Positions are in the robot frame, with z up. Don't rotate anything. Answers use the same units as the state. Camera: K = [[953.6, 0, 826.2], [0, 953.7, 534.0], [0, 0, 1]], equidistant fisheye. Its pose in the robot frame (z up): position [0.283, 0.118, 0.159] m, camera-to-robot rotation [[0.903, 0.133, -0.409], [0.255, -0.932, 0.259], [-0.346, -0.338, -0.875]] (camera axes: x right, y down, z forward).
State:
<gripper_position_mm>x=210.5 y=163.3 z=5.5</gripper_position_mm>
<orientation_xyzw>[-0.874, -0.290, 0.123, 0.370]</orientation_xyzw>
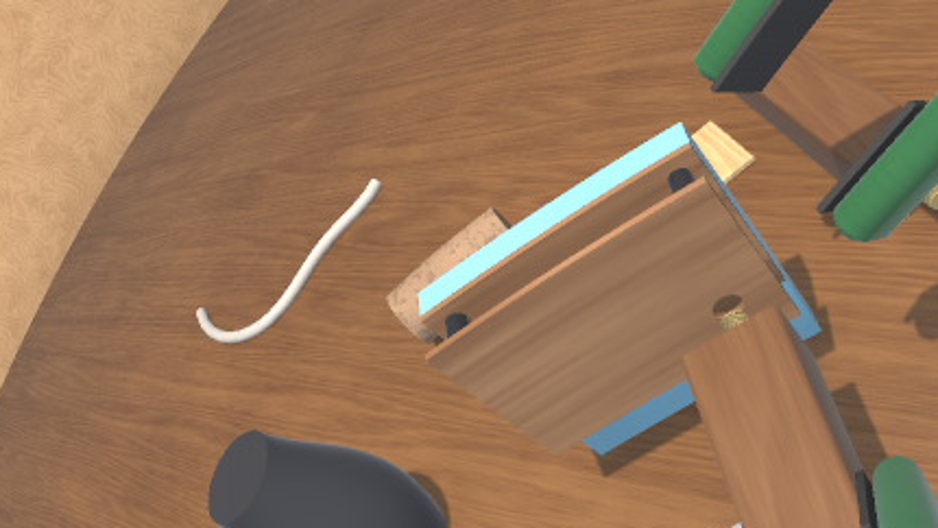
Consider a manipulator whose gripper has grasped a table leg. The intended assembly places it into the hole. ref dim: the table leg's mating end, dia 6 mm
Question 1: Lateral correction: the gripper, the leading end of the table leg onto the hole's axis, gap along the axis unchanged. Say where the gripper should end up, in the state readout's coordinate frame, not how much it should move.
x=210.3 y=163.1 z=4.3
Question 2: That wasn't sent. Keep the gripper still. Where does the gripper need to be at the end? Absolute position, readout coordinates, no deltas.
x=210.5 y=163.3 z=5.5
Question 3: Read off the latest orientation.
[-0.874, -0.290, 0.123, 0.370]
